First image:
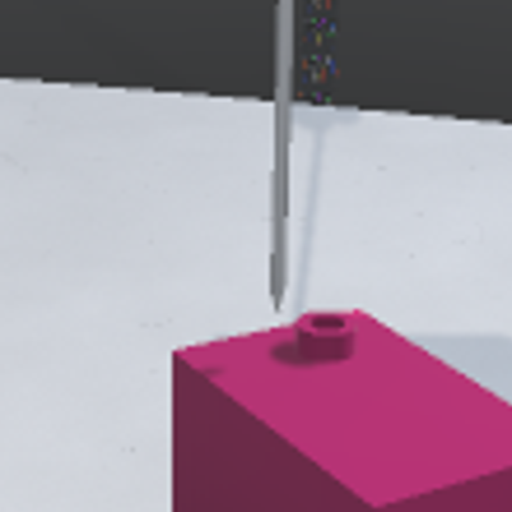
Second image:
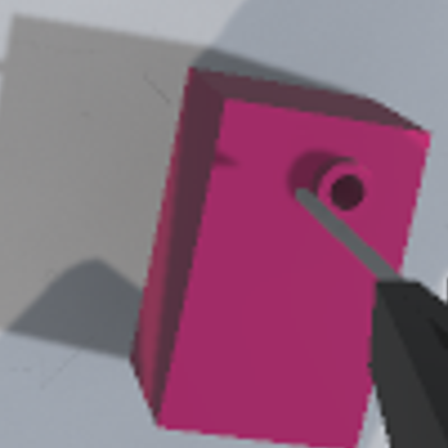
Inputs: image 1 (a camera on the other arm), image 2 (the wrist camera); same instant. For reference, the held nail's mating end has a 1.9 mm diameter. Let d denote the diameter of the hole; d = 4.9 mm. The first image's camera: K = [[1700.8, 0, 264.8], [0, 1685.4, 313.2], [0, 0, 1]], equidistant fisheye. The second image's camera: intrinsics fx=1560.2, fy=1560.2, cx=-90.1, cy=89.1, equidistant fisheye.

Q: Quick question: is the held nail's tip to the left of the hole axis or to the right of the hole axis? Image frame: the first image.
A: Left
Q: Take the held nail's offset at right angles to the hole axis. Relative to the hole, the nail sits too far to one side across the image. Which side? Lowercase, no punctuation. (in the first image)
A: left
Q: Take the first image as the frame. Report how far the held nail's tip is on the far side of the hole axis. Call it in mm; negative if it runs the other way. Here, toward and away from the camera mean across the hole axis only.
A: -4.4
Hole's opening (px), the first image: (326, 322)
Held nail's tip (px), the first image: (276, 311)
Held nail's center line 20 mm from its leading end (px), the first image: (281, 163)
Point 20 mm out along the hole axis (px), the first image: (333, 178)
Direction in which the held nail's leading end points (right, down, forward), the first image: [-0.02, 0.92, 0.40]
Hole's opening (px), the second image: (347, 192)
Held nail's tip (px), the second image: (297, 190)
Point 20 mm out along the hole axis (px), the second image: (391, 229)
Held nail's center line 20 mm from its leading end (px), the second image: (338, 228)
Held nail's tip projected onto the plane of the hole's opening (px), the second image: (291, 184)
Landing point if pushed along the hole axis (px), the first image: (276, 334)
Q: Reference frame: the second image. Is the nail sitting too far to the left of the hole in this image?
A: Yes
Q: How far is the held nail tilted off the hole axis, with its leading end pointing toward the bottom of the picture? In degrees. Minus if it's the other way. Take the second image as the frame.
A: 0
